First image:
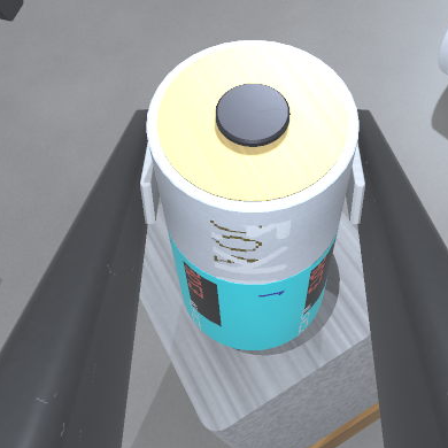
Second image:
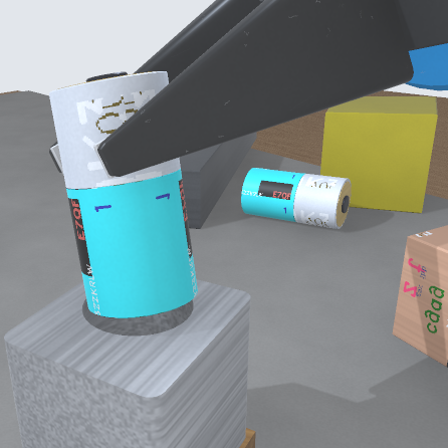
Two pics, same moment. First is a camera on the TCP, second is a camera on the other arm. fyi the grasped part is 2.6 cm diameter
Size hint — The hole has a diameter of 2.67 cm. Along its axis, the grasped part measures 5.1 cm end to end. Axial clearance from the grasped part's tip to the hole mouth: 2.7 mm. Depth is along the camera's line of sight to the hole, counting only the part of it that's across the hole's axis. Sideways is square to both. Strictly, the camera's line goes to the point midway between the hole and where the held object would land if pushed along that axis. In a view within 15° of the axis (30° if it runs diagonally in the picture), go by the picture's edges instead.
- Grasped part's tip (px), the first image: [252, 280]
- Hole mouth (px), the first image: [267, 283]
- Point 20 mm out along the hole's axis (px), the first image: [242, 236]
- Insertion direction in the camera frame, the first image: [0.22, 0.52, 0.82]
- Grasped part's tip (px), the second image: [142, 298]
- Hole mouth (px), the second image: [137, 305]
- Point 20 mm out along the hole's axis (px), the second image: [133, 228]
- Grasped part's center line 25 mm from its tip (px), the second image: [125, 194]
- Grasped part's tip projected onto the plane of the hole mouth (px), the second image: [143, 308]
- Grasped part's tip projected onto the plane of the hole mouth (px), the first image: [255, 286]
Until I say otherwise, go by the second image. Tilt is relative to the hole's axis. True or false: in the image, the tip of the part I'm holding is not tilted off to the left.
True
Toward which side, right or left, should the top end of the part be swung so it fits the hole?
right
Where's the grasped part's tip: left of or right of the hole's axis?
Right
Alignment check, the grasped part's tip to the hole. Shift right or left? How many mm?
Left, 1 mm
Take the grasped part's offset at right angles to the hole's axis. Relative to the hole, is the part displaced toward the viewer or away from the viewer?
Toward the viewer
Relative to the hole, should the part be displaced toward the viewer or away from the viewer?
Away from the viewer
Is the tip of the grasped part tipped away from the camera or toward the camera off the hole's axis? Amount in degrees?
Toward, 11.2 degrees
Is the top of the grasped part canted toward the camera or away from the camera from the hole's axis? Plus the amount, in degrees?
Away, 11.2 degrees
